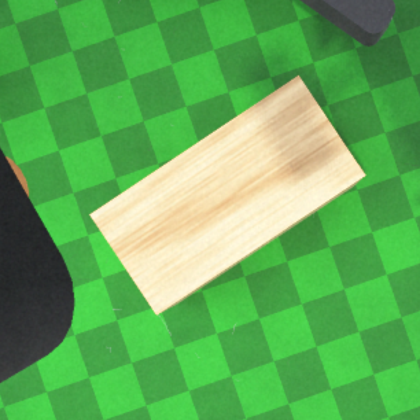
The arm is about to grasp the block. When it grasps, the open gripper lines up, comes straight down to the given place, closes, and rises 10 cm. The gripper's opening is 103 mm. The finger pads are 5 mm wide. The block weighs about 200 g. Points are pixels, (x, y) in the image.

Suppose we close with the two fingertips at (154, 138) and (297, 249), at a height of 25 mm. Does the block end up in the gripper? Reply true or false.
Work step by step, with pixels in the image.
Way in: clear.
The fingers overlap it by 13 mm from their tips.
Width at the pads: 69 mm
Once gripped, the pads press on it about 20° from head-on.
Weight: about 200 g
Center of mass: (232, 199), 2 mm horizontally from the middle of where it's gripped
The pads can hold that.
Answer: true
